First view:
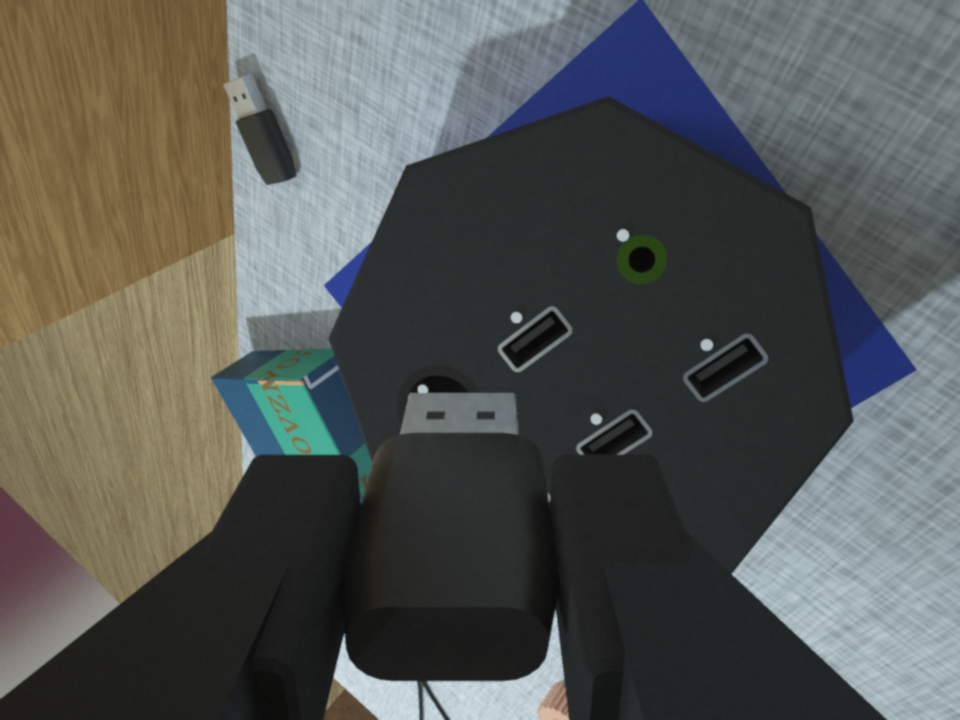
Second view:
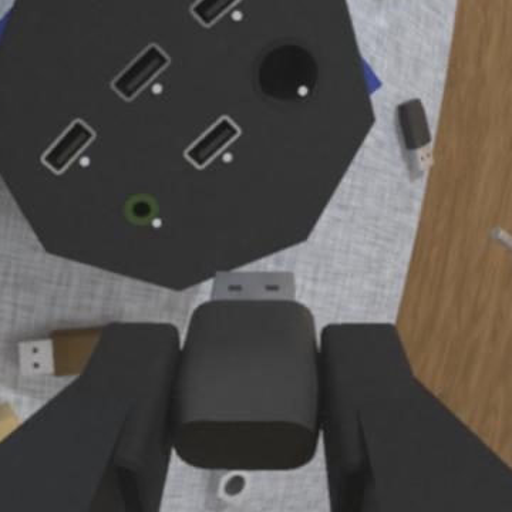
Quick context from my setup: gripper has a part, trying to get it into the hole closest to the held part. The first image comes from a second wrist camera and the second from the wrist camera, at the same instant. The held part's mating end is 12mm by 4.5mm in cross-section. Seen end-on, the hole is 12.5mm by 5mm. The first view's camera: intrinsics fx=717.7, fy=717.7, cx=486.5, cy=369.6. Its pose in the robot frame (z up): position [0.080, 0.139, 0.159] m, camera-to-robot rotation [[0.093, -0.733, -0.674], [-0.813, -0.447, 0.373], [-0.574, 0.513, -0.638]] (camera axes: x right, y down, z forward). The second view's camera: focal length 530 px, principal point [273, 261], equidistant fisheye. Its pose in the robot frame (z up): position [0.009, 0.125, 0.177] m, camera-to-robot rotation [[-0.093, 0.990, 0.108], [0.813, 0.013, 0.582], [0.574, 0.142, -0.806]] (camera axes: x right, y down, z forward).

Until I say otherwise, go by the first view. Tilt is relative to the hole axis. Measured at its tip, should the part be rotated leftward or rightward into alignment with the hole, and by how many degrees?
Rightward, 14°
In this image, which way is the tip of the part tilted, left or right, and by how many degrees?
Left, 14 degrees
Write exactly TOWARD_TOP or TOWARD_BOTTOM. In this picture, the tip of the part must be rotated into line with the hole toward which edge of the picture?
TOWARD_BOTTOM
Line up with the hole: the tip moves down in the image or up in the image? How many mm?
down, 5 mm
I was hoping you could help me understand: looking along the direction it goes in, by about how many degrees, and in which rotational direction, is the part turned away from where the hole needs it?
41° clockwise
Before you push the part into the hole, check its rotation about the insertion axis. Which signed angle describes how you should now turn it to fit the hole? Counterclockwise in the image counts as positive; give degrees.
+41°
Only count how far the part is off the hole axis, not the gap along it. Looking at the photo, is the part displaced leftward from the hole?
No
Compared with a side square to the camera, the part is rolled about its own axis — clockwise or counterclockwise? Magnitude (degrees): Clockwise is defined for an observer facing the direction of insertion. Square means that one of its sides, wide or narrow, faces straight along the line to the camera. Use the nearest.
counterclockwise, 4 deg
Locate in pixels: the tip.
[462, 409]
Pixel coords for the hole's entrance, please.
[534, 339]
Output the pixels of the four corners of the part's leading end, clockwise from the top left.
[409, 391], [515, 391], [515, 426], [410, 426]
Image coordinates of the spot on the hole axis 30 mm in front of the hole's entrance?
[498, 388]
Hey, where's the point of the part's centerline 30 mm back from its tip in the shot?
[450, 593]
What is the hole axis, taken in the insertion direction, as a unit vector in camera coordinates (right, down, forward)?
[0.24, -0.27, 0.93]
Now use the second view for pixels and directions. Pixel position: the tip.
[255, 283]
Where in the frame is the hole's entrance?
[212, 142]
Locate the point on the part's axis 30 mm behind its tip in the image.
[246, 412]
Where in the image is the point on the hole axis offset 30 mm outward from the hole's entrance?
[234, 195]
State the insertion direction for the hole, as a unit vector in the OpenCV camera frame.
[-0.24, -0.52, 0.82]
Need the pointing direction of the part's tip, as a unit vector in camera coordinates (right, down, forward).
[0.00, -0.41, 0.91]
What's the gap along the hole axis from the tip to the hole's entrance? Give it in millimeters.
53 mm
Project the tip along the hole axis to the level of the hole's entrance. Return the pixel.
[209, 160]
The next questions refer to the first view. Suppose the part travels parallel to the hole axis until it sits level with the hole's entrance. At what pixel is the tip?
[540, 316]
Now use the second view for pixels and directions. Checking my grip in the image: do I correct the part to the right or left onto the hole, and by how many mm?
Right, 2 mm
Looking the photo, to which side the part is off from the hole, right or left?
Left
